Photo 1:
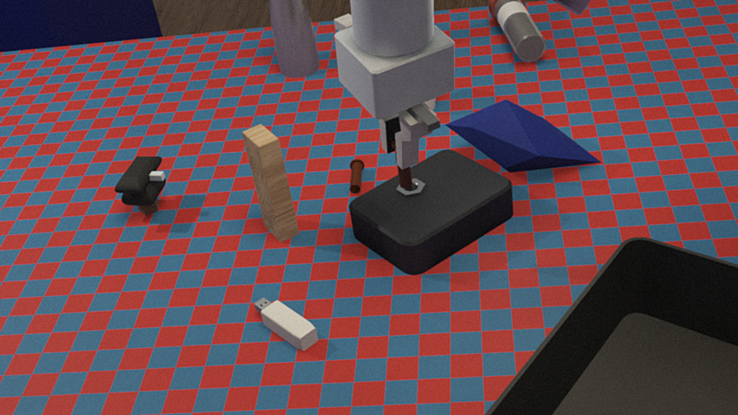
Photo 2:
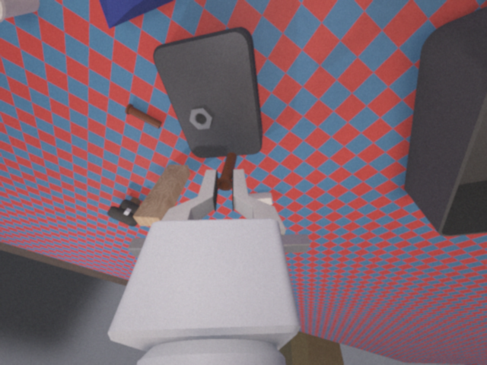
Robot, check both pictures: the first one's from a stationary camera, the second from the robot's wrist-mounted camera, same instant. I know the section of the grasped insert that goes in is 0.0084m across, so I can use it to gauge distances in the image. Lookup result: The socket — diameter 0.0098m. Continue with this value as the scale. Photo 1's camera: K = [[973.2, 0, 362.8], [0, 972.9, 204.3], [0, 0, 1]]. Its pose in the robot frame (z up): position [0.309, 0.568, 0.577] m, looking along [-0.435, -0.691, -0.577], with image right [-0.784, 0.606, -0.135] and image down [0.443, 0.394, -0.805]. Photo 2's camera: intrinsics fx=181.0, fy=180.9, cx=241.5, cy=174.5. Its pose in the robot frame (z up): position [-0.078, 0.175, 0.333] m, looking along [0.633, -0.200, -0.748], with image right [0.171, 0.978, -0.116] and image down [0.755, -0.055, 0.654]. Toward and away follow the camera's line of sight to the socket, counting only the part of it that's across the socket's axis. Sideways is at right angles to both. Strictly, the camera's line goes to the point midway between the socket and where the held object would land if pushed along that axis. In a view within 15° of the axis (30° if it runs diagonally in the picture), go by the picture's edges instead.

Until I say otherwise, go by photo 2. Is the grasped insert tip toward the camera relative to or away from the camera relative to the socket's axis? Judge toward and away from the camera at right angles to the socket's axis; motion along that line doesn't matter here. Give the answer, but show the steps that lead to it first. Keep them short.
Photo 2: tip at (232, 156), socket at (200, 119)
Photo 1: tip at (406, 184), socket at (410, 186)
Let g be the gap along the axis, d the offset away from photo 2's camera, and s the offset to the right in photo 2
s ≈ 35.9 mm
In photo 2 it looks 9.2 mm out along the axis: 0.51 g + 0.84 d - 0.18 s = 9.2
In photo 1 it looks 1.5 mm out along the axis: 0.82 g - 0.57 s = 1.5
Solving: g = 26.8 mm, d = 2.4 mm
Final answer: away
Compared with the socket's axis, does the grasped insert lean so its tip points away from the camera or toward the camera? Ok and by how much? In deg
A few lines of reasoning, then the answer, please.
Tip at (232, 156)
30 mm back along its center line: (225, 181)
If it were straight, that would be at (225, 181)
The difference has a component of 0.0 px away from the camera
At about 1.06 px/mm, that's 0.0 / 1.06 = 0.0 mm
Its rear end leans asin(0.0 / 30) = 0° that way
Final answer: 0 degrees
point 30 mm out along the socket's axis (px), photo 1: (406, 150)
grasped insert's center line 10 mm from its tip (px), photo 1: (404, 172)
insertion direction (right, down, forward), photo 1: [0.13, 0.81, 0.58]
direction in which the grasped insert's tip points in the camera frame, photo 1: [0.13, 0.81, 0.58]
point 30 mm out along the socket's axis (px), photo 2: (189, 136)
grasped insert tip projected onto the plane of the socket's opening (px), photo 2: (236, 139)
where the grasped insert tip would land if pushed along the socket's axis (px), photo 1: (410, 217)
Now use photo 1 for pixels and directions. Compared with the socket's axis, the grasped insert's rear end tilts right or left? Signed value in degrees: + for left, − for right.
0
